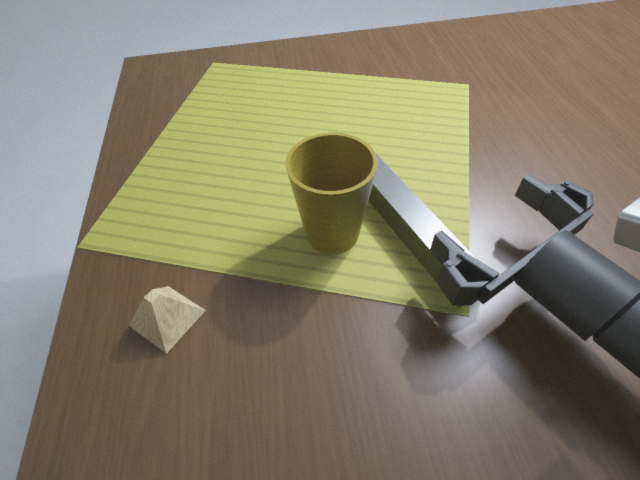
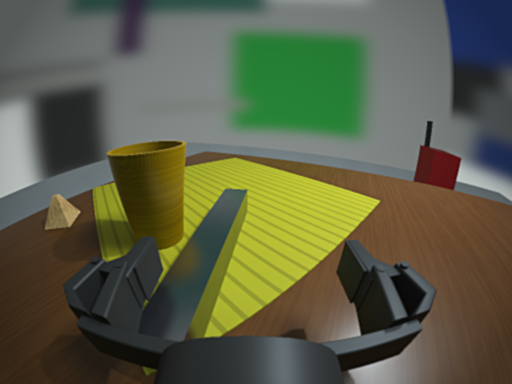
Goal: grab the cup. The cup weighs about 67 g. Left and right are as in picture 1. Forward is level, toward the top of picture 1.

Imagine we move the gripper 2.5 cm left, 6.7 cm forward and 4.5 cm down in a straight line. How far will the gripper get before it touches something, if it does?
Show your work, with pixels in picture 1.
Path of the gripper's tip: (480, 211) to (430, 193)
Height above the table: 4.9 cm to 0.4 cm
After 0.7 cm, a finger hits the steel bar at (451, 273).
Answer: About 0.7 cm
